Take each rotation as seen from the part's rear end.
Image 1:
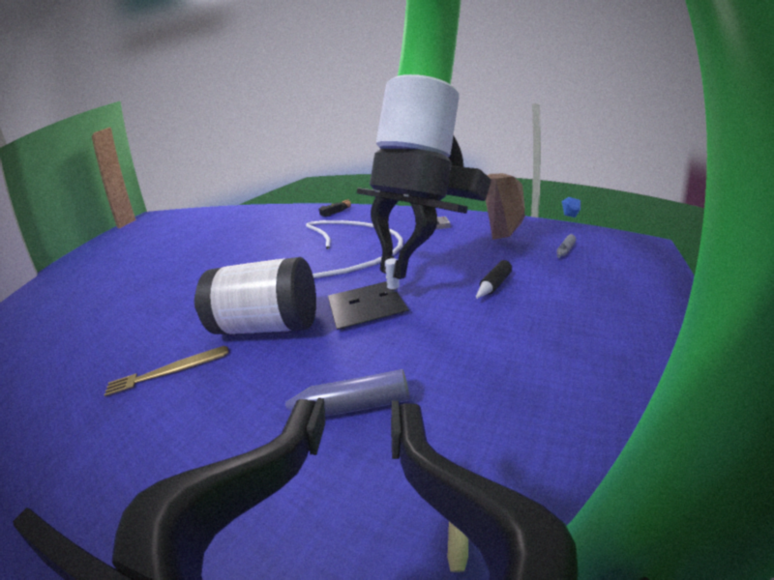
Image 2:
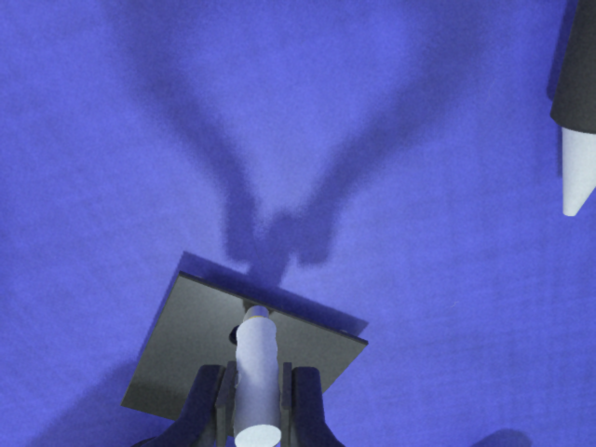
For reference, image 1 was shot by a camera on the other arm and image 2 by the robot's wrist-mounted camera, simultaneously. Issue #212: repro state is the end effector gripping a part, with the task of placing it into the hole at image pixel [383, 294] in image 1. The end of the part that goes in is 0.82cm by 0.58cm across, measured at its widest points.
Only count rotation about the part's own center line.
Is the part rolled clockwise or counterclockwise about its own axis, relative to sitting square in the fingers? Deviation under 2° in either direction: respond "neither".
clockwise
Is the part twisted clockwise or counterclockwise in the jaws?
clockwise
